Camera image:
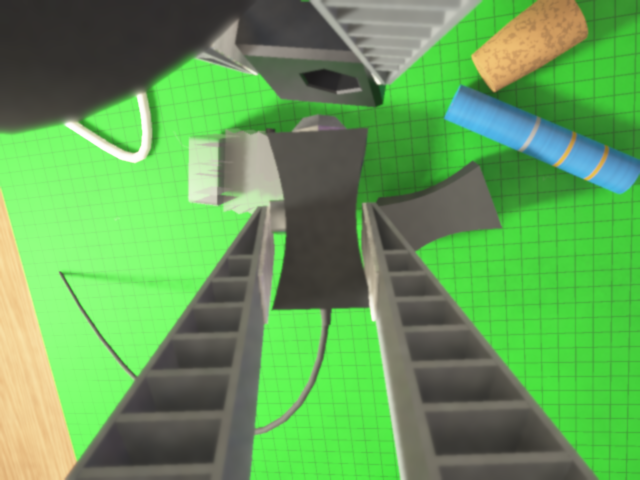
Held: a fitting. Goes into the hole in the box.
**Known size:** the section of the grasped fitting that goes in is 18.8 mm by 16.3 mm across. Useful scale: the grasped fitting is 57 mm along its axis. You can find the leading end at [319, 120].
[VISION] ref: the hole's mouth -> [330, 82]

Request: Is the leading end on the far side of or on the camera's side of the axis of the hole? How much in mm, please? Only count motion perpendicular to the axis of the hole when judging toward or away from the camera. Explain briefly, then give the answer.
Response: Leading end at [319, 120], hole at [330, 82]
Gap along the axis ≈ 14.2 mm
Pushed straight in, it lands at [326, 75]
Its miss has a component of 6.5 px towards the camera
Scale that way ≈ 1.14 px/mm
Offset = 6.5 / 1.14 = 5.7 mm
So: Camera's side, 5.7 mm
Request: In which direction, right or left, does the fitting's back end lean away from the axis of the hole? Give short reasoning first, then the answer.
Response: Leading end at [319, 120]
50 mm back along its center line: [325, 283]
If it were straight, that would be at [294, 281]
The difference has a component of 30.5 px right
At about 3.3 px/mm, that's 30.5 / 3.3 = 9.2 mm
Its back end leans asin(9.2 / 50) = 11° that way, so its leading end points left
So: Right
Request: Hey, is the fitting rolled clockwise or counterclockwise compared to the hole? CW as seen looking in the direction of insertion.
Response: Clockwise
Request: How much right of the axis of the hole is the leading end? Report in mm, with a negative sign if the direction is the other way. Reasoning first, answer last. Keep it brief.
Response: Leading end at [319, 120], hole at [330, 82]
Gap along the axis ≈ 14.2 mm
Pushed straight in, it lands at [326, 75]
Its miss has a component of 5.0 px left
Scale that way ≈ 3.19 px/mm
Offset = 5.0 / 3.19 = 1.6 mm
So: -1.6
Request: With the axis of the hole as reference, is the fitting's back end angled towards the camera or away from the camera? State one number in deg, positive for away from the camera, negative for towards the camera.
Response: -2
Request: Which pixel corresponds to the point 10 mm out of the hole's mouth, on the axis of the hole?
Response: [326, 112]
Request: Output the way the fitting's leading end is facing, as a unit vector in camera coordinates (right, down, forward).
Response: [-0.03, -1.00, 0.06]
